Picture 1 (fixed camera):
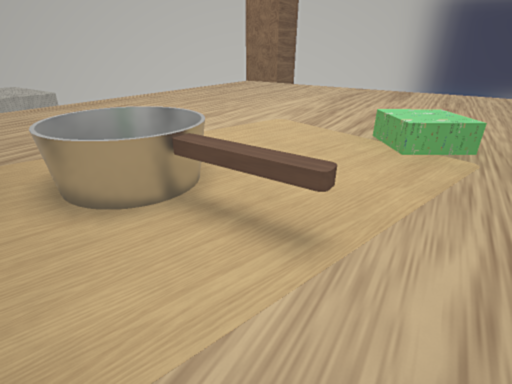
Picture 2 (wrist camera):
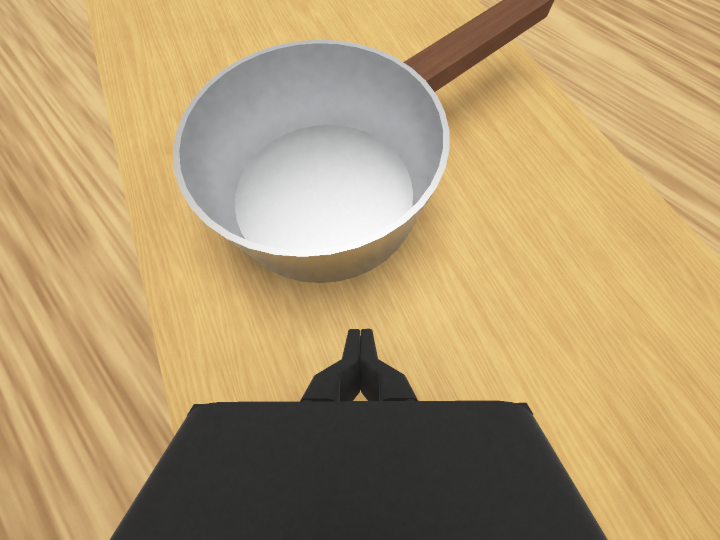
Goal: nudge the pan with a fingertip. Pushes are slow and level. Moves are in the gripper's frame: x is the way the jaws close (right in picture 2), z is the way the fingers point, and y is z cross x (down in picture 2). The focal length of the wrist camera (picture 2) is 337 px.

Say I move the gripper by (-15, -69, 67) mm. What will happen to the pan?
It slides along with almost no turn.
